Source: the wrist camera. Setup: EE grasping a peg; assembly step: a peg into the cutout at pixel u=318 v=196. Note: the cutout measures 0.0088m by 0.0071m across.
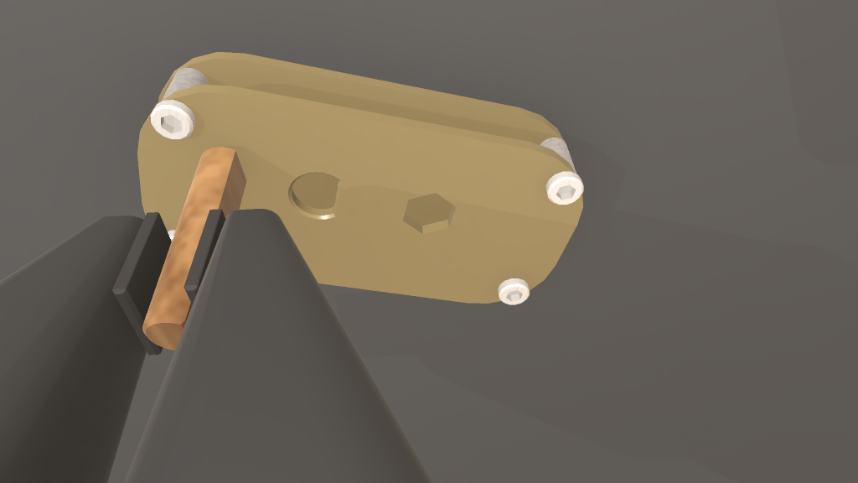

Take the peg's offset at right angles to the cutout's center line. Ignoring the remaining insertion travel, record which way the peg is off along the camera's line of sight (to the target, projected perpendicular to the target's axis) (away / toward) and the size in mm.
Toward, 3 mm
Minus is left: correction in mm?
14 mm
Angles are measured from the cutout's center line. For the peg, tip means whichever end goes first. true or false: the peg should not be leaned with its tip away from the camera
false
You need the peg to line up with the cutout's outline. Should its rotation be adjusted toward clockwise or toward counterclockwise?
It should be adjusted toward clockwise.
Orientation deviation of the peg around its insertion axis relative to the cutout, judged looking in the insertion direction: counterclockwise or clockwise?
counterclockwise
